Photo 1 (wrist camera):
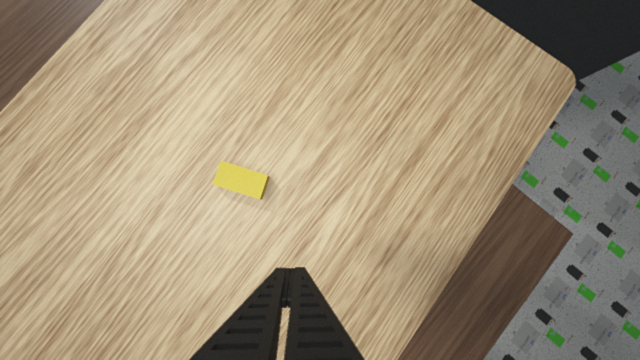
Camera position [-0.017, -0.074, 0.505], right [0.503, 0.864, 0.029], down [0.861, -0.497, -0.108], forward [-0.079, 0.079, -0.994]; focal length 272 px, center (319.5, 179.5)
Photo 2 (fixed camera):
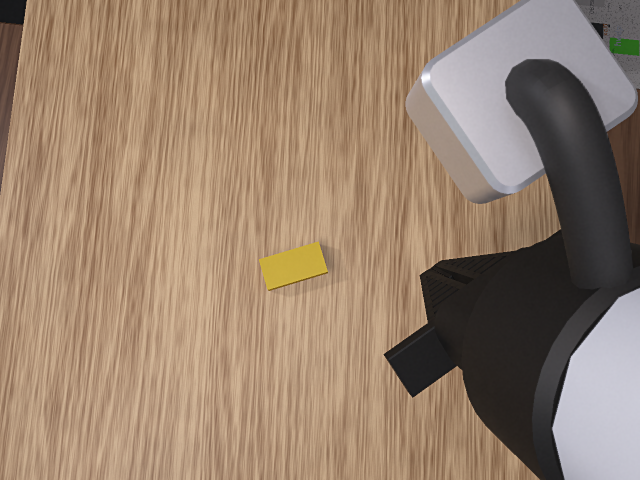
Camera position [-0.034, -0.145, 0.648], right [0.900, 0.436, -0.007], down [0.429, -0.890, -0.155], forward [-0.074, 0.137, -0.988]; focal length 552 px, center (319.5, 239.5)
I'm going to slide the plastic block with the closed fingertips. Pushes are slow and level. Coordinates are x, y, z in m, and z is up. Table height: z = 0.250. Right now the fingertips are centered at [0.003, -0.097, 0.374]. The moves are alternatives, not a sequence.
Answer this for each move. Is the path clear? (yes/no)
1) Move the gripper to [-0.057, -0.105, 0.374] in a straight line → yes
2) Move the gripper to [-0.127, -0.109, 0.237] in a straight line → no
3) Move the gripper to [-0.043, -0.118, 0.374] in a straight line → yes
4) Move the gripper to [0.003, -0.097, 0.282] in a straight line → yes
